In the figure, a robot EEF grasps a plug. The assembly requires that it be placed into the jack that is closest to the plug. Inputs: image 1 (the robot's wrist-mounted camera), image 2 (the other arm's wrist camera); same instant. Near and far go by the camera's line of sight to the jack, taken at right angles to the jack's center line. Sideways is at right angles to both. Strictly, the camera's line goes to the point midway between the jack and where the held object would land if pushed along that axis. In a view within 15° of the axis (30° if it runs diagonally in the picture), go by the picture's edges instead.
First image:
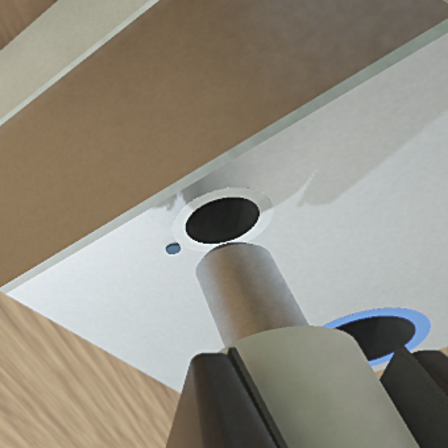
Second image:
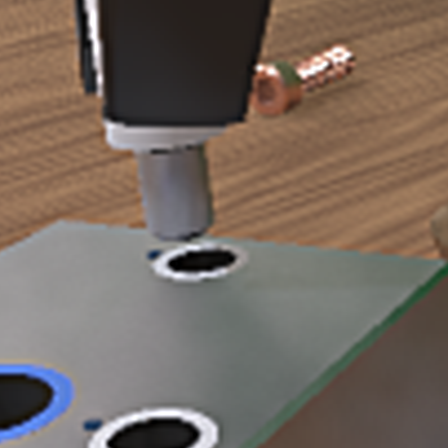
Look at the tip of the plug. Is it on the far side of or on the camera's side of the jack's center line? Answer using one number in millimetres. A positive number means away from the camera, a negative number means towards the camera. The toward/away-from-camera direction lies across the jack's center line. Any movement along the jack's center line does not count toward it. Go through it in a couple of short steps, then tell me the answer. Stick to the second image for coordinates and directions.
The second image: tip at (182, 234), jack at (201, 261)
The first image: tip at (228, 257), jack at (221, 221)
Let g be the gap along the axis, d the offset away from the second image's camera, and s the offset to the right in the second image
s ≈ -2.1 mm
In the second image it looks 3.9 mm out along the axis: 0.94 g + 0.35 d = 3.9
In the first image it looks -1.2 mm across the axis (right is positive): -0.76 d + 0.66 s = -1.2
Solving: g = 4.2 mm, d = -0.2 mm
So: -0.2
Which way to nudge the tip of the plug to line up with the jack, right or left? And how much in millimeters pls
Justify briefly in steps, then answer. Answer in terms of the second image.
Tip at (182, 234), jack at (201, 261)
Gap along the axis ≈ 4.2 mm
Pushed straight in, it lands at (185, 263)
Its miss has a component of 15.9 px left
Scale that way ≈ 7.51 px/mm
Offset = 15.9 / 7.51 = 2.1 mm
So: 2.1 mm right
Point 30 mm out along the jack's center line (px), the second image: (176, 40)
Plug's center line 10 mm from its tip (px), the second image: (172, 162)
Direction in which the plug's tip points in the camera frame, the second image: [0.13, 0.93, 0.34]
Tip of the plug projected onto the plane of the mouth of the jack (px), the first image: (216, 231)
